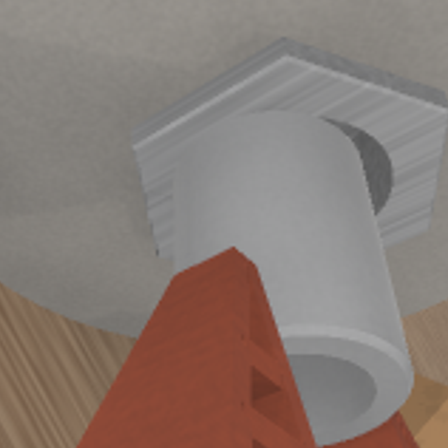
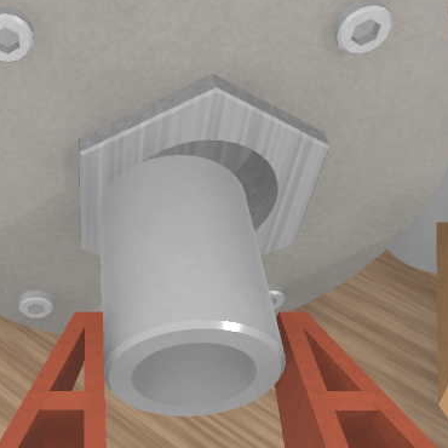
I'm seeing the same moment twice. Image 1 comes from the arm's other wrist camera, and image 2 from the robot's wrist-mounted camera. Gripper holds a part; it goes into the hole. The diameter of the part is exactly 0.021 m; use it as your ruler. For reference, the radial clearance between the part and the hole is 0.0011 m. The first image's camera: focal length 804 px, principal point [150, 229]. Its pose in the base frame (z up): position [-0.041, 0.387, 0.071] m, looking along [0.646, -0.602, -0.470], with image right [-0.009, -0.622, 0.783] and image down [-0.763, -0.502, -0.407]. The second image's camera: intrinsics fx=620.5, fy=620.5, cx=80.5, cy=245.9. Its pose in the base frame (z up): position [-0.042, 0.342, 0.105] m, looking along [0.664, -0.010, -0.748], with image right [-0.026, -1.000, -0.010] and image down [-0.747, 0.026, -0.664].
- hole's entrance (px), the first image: [290, 192]
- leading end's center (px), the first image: [267, 183]
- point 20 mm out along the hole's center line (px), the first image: [314, 342]
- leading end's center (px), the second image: [172, 211]
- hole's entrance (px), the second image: [196, 203]
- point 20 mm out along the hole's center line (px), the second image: [220, 317]
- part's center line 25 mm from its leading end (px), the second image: [191, 360]
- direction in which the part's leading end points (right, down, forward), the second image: [0.01, -0.74, 0.67]
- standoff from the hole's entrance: 0.5 mm
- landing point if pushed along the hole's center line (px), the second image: [171, 208]
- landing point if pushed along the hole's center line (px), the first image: [266, 180]
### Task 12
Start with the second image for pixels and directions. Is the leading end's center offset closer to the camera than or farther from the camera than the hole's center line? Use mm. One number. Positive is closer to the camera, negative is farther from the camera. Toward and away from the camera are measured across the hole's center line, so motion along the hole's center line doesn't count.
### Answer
-0.1
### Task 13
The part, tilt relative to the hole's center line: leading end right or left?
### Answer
right
